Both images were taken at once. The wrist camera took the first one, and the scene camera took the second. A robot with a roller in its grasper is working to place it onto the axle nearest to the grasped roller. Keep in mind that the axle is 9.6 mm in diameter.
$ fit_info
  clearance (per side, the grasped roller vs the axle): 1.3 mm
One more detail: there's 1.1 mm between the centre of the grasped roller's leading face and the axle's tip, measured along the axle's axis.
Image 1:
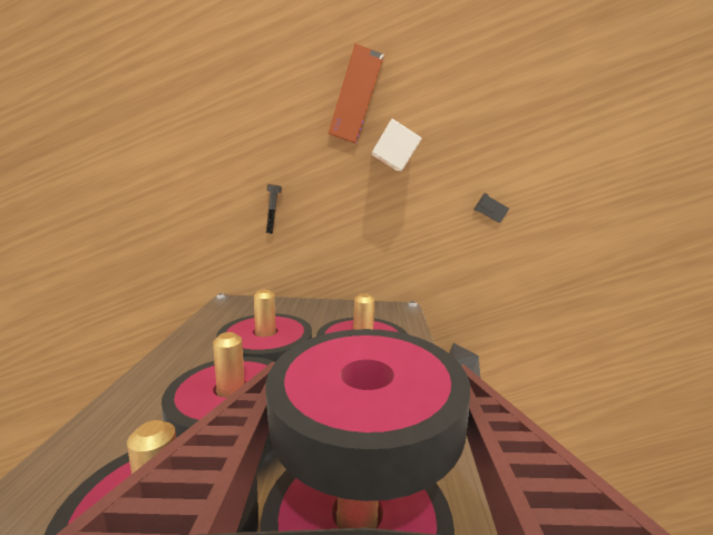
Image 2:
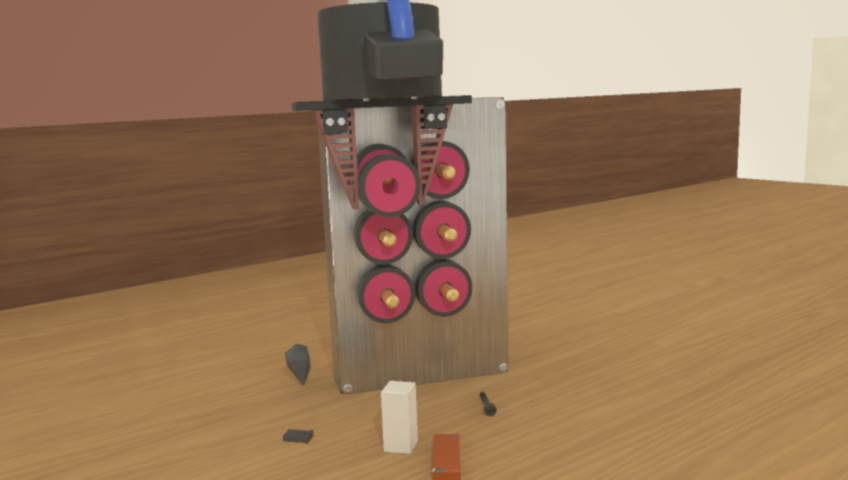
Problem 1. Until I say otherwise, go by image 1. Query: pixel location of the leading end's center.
(366, 418)

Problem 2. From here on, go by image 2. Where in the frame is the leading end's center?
(386, 184)

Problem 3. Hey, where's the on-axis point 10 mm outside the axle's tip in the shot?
(390, 178)

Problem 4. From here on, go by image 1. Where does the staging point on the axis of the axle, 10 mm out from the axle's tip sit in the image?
(362, 399)

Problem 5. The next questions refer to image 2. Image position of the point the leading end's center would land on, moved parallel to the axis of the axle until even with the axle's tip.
(386, 184)

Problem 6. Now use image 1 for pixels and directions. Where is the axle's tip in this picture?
(360, 438)

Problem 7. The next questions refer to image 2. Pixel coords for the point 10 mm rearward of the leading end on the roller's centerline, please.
(389, 185)

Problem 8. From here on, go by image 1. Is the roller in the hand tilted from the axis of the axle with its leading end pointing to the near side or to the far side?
far side

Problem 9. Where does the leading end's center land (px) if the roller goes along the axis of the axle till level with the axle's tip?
(366, 422)

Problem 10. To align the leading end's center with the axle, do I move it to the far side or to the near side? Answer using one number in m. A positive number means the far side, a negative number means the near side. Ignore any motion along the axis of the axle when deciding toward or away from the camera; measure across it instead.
-0.005

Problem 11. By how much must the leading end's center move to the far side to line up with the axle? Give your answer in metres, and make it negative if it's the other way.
-0.005

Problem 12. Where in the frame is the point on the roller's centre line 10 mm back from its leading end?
(367, 382)

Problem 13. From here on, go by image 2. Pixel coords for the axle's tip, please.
(387, 177)

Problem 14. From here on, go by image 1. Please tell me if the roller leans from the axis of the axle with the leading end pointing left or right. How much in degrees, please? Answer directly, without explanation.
right, 2 degrees

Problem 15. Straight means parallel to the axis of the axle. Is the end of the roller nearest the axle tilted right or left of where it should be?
right

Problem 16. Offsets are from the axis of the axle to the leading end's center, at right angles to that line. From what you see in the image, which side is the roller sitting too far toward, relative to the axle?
The right

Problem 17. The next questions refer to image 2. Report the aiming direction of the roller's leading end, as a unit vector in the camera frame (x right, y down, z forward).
[-0.29, -0.15, 0.95]
